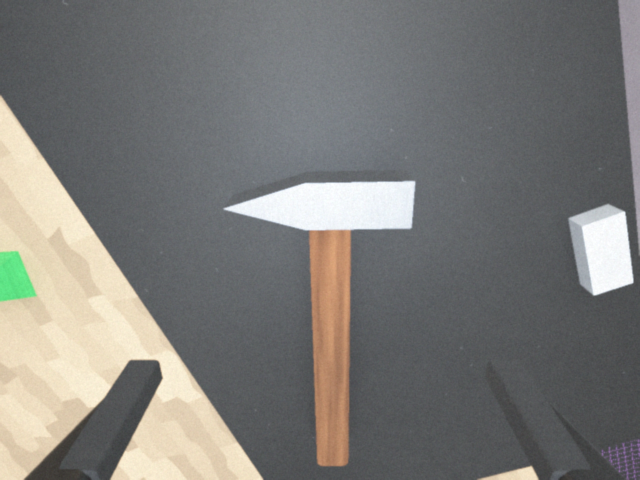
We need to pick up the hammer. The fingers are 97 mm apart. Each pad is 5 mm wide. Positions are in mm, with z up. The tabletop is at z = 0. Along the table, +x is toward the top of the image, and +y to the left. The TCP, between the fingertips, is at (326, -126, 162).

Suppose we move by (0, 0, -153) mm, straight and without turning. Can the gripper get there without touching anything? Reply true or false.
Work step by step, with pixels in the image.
Path of the gripper's tip: (323, 369) to (322, 206)
Height above the table: 162 mm to 8 mm
After 133 mm, a finger hits the hammer at (411, 222).
Answer: false

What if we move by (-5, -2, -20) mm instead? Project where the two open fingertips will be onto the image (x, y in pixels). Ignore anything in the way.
(190, 339) and (466, 339)

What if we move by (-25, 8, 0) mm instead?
(149, 430) and (446, 430)
